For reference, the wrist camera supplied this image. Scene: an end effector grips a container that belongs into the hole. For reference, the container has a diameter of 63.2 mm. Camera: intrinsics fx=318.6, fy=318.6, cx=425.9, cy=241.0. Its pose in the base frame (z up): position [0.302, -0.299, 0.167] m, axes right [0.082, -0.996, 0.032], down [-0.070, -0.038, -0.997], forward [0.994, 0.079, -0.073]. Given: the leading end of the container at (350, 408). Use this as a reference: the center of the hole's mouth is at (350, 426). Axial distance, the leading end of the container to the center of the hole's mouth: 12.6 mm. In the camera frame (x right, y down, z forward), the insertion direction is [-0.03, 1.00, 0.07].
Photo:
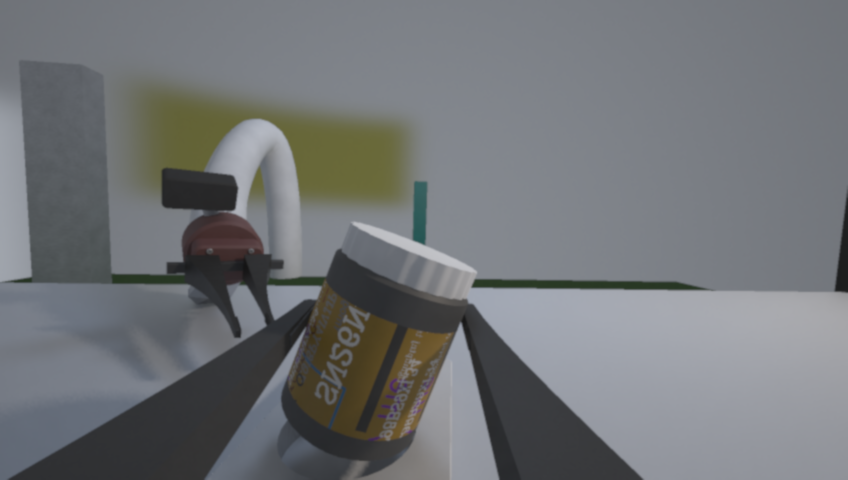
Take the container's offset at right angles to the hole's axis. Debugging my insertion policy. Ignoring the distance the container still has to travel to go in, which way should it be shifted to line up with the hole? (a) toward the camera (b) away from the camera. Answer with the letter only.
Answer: b
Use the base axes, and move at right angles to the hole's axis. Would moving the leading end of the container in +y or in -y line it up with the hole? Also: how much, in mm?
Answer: 1.6 mm +y
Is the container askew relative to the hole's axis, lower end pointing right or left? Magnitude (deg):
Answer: 20° left
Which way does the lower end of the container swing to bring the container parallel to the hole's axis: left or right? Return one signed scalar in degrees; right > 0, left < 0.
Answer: 20
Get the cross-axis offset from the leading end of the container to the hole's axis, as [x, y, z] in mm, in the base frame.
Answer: [5.3, 1.6, 0.0]
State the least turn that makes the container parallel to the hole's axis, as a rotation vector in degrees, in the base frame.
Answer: [-20, -2, 0]
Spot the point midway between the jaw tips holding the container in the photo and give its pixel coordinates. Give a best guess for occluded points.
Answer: (389, 304)
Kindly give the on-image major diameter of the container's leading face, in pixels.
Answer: 129
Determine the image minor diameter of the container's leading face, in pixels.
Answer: 83
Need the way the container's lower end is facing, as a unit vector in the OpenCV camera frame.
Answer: [-0.37, 0.93, 0.05]
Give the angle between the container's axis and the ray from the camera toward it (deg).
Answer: 57
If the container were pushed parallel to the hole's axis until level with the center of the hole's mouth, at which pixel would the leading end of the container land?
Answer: (349, 434)
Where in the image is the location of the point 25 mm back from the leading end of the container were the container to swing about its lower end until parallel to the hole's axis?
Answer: (350, 356)
